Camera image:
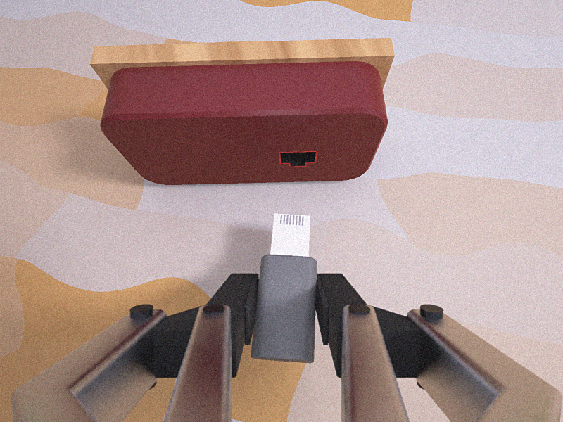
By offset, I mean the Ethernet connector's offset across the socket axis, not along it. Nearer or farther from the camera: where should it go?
nearer

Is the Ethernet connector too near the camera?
No

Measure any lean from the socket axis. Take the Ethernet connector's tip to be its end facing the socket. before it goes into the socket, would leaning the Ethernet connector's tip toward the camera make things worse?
no

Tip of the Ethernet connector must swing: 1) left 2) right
1

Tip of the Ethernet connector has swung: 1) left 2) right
2

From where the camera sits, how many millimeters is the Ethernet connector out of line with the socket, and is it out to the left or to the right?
3 mm, to the left

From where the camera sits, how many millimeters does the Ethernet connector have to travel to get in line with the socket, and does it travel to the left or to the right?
3 mm, to the right

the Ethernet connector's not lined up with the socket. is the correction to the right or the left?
to the right
